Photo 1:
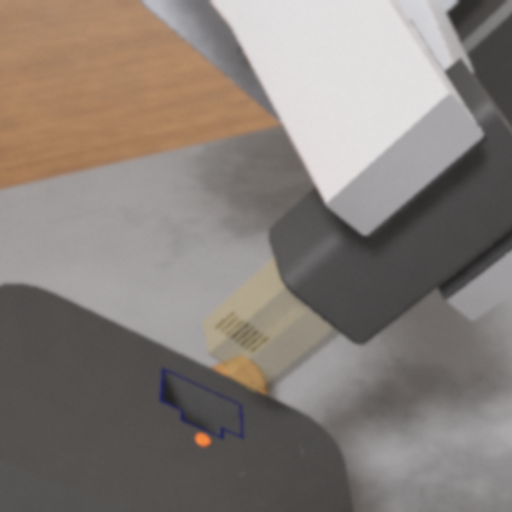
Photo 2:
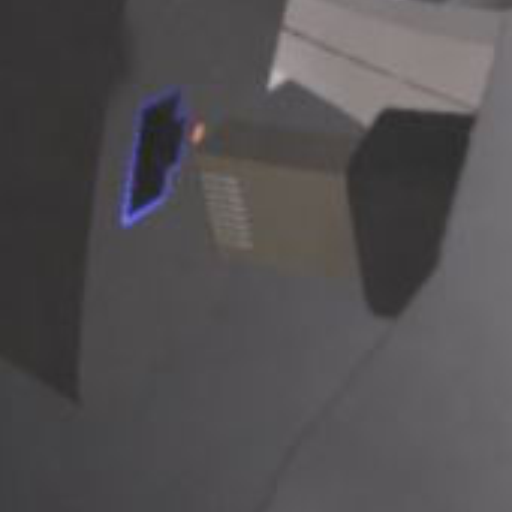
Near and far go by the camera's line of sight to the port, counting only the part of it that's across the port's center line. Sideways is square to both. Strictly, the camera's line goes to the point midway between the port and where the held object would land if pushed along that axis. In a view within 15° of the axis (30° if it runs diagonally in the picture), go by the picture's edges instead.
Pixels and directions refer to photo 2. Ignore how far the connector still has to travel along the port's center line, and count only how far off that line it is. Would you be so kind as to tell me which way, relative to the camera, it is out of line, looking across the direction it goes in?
Toward the camera
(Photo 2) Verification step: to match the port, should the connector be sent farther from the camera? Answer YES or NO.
YES
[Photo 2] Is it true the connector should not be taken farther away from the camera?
No
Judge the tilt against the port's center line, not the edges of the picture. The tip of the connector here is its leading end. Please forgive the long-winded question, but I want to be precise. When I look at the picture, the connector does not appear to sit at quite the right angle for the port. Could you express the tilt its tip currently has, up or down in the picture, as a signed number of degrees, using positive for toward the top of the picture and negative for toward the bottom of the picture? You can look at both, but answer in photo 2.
-14°
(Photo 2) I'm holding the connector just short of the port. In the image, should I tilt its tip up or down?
Up
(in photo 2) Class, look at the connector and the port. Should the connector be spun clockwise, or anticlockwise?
clockwise
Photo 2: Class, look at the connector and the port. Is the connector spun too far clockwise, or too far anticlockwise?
anticlockwise
